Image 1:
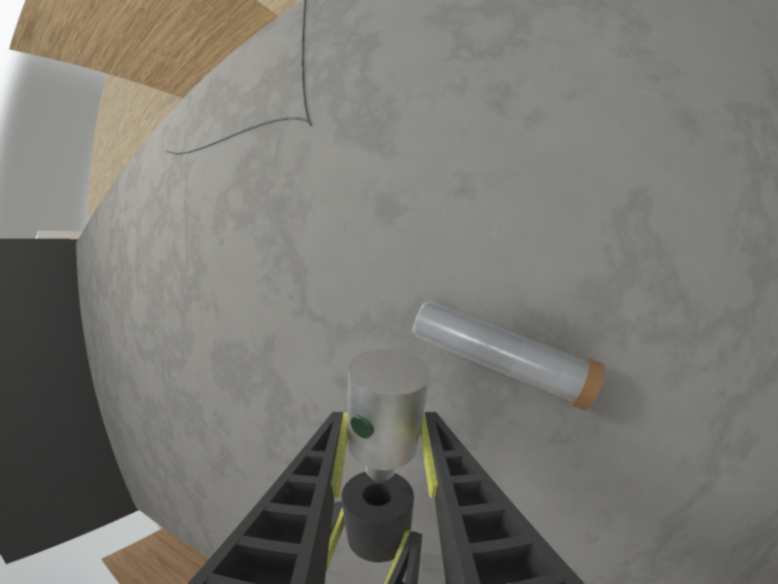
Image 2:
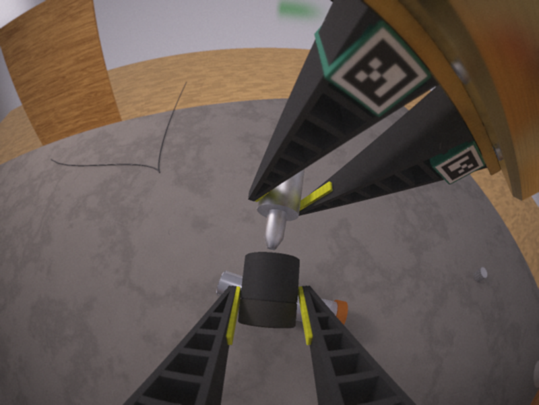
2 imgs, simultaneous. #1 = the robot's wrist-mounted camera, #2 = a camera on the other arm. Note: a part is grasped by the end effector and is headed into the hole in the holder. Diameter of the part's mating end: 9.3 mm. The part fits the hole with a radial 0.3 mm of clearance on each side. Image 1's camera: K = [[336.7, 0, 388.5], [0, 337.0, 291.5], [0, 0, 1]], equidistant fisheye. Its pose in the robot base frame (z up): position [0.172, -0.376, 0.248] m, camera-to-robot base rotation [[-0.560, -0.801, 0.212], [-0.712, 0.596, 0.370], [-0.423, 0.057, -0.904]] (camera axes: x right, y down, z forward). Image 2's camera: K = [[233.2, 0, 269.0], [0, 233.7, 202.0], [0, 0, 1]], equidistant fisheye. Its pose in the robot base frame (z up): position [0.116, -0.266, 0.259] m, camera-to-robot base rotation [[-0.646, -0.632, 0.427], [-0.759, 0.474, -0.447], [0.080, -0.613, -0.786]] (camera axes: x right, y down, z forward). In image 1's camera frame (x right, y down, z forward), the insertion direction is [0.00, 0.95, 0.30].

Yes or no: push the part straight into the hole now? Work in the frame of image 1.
No. Tilt the part's back end 4° left and 4° farther from the camera, pivoting on its leading end. Shift the part 0.8 mm left and 2.9 mm closer to the camera. Then guide it straight in.
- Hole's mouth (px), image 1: [377, 494]
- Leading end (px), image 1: [379, 478]
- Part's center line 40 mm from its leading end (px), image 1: [388, 382]
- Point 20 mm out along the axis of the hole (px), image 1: [376, 453]
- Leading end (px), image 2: [271, 248]
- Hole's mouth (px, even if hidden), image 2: [272, 258]
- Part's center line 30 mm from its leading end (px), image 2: [281, 189]
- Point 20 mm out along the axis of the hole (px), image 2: [276, 215]
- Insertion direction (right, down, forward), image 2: [-0.09, 0.90, -0.43]
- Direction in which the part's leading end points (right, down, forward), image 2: [-0.18, 0.90, -0.40]
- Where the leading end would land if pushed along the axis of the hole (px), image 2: [270, 259]
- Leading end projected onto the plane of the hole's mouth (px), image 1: [379, 488]
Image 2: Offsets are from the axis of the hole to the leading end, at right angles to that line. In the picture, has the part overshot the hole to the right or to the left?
It has overshot to the left.
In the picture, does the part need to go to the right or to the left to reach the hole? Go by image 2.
It needs to go to the right.
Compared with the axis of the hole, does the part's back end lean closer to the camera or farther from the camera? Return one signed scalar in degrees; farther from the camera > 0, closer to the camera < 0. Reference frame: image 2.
-1
